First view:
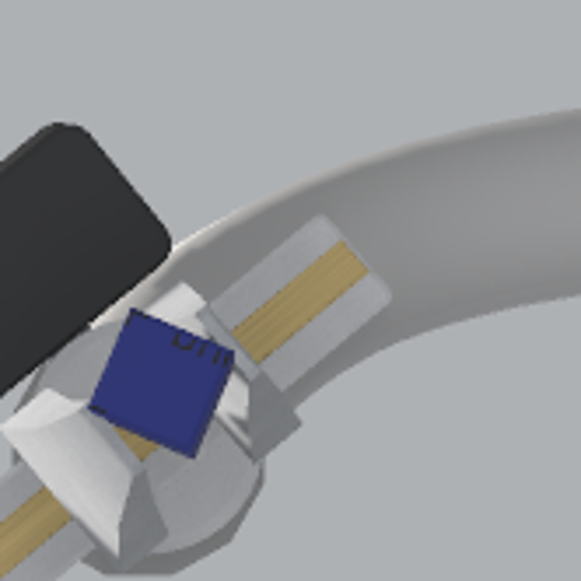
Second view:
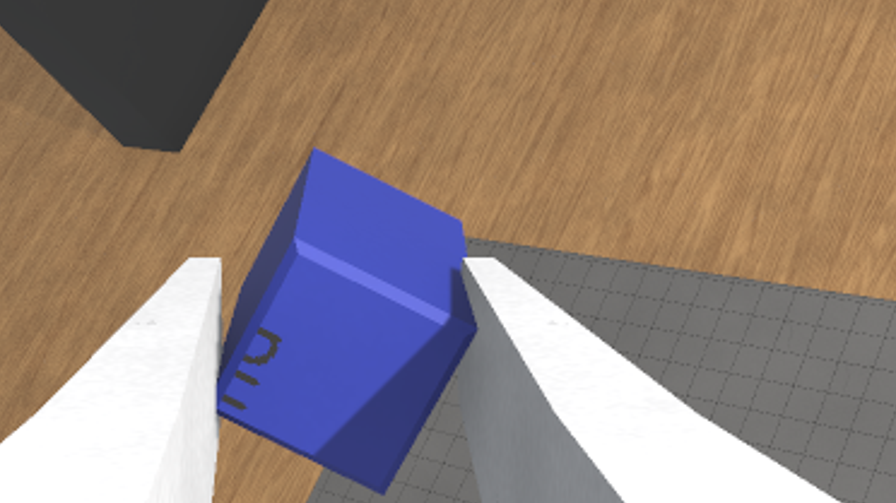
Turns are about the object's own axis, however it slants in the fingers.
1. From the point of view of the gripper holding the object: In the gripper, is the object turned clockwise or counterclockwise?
Clockwise
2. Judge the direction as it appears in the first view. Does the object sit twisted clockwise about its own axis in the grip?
No
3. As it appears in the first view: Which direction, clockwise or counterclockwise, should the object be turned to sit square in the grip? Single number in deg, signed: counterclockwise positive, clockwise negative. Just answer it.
-27
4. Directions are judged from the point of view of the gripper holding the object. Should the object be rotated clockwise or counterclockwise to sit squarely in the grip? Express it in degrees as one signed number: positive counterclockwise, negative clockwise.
27
